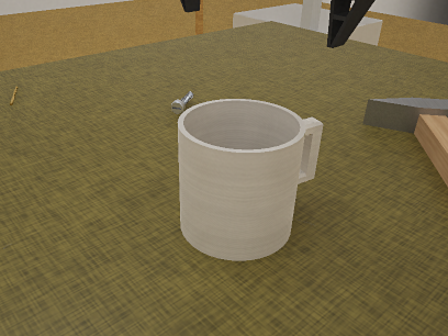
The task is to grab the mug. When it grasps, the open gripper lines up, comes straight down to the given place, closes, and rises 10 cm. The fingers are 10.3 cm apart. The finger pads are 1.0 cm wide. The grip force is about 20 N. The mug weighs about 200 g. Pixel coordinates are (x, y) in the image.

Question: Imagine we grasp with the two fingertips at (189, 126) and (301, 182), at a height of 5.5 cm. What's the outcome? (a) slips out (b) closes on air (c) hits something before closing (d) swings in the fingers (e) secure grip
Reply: e
